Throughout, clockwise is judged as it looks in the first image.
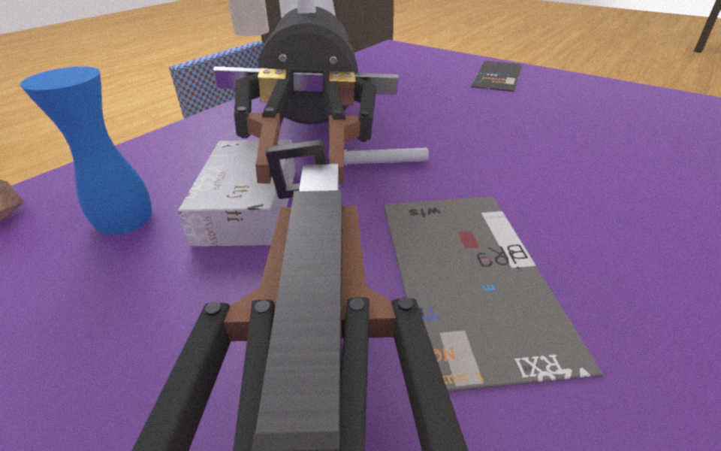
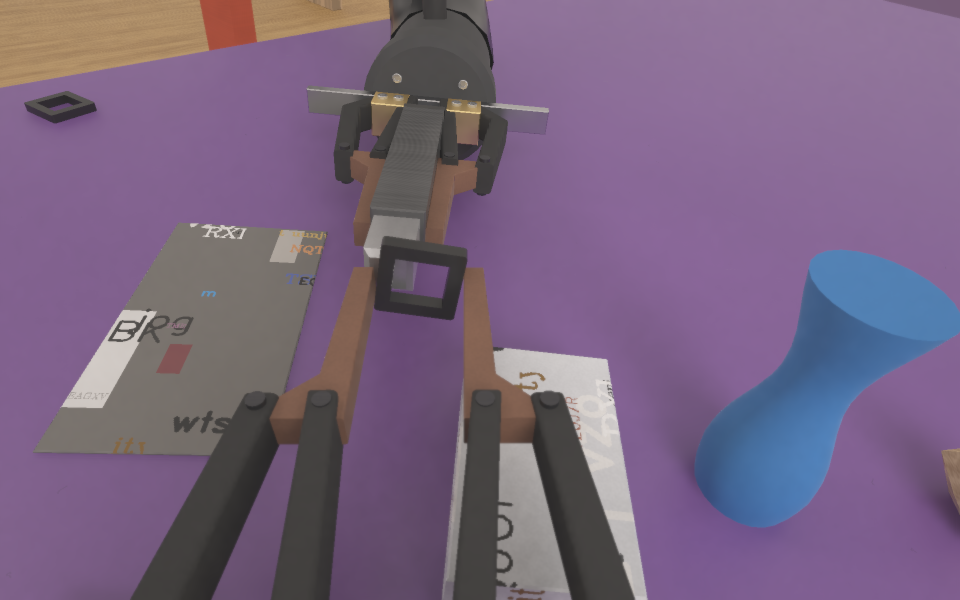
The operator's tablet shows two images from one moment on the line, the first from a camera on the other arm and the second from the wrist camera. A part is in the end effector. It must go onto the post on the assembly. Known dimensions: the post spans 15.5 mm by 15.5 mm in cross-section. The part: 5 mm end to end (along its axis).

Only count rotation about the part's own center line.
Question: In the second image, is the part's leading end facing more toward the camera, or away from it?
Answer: away
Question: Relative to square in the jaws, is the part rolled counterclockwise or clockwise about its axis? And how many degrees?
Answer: counterclockwise, 10°
